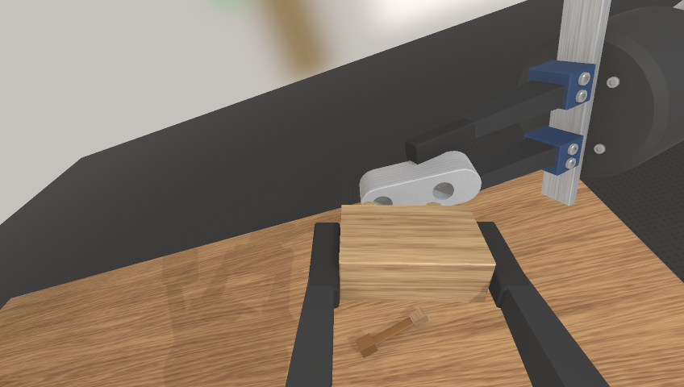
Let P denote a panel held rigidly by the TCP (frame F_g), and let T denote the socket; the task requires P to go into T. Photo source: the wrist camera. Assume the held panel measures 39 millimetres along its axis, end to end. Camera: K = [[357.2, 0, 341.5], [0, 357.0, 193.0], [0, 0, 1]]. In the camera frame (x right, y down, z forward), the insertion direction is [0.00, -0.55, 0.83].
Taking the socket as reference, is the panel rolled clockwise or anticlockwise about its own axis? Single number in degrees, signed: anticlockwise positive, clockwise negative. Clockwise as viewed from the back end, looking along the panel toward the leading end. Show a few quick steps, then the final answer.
Across its leading end, its midline runs from (358, 209) to (442, 209)
Matched to the socket, that would run from (359, 217) to (442, 200)
So it's rolled about 15° clockwise
Answer: -15
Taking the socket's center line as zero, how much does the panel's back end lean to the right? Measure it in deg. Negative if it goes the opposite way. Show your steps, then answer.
Leading end at (400, 209)
30 mm back along its center line: (410, 262)
If it were straight, that would be at (412, 263)
The difference has a component of 2.1 px to the left
At about 3.07 px/mm, that's 2.1 / 3.07 = 0.7 mm
Its back end leans asin(0.7 / 30) = 1° that way, so its leading end points to the right
Answer: -1
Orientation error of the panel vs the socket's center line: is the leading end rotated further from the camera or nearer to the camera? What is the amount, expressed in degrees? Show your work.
If it were straight, the panel would be seen about 37° from end-on
It's seen about 36° from end-on
Its back end leans 37 - 36 = 1° nearer to the camera, so its leading end points further from the camera
Answer: further, 1 degree
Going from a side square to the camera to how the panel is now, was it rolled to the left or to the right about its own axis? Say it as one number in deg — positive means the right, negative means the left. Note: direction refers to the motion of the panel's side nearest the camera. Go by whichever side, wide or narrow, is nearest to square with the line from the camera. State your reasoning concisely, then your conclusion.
Across its leading end, its midline runs from (358, 209) to (442, 209)
Square to the camera, that would run from (359, 216) to (442, 202)
So it's rolled about 13° to the right
Answer: 13
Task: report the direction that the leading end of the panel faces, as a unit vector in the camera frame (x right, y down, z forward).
[0.03, -0.54, 0.84]
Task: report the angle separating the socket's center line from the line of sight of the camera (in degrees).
36 degrees
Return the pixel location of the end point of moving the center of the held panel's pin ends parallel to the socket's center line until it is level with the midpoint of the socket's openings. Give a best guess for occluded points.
(398, 201)
